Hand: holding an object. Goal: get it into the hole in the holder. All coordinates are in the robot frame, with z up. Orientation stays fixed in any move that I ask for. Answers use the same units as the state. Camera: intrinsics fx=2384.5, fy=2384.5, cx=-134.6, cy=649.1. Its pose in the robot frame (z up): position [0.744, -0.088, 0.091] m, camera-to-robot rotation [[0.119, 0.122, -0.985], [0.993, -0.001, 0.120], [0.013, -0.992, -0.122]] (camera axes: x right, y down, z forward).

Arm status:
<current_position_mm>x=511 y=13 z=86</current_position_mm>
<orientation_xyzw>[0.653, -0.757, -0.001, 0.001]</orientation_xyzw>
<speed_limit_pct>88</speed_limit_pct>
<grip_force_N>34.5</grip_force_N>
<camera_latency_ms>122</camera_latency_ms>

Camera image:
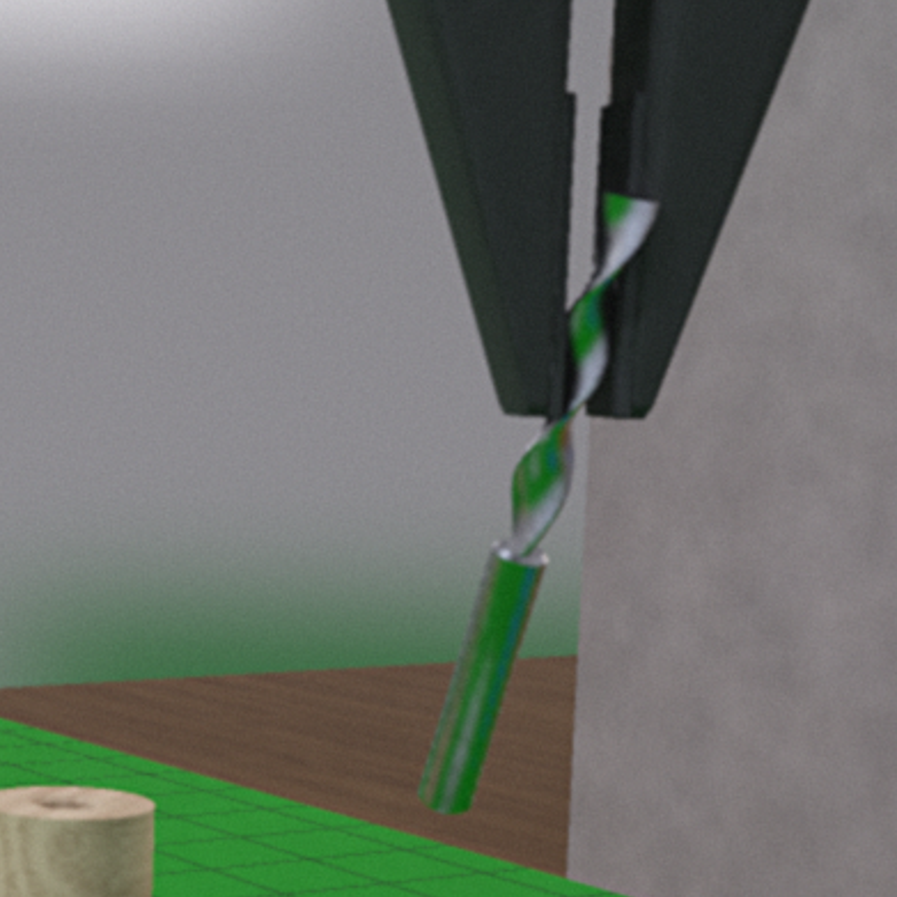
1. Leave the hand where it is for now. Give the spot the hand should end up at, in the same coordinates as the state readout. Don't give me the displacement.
x=511 y=13 z=86
